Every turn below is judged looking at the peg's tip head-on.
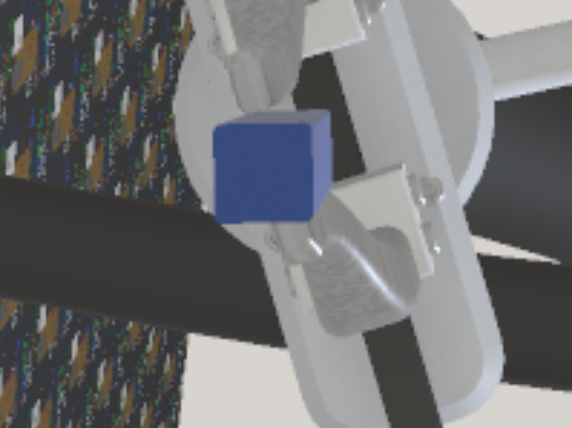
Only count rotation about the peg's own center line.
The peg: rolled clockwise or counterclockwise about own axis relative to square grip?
clockwise
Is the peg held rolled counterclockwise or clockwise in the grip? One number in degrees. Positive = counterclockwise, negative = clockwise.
-16
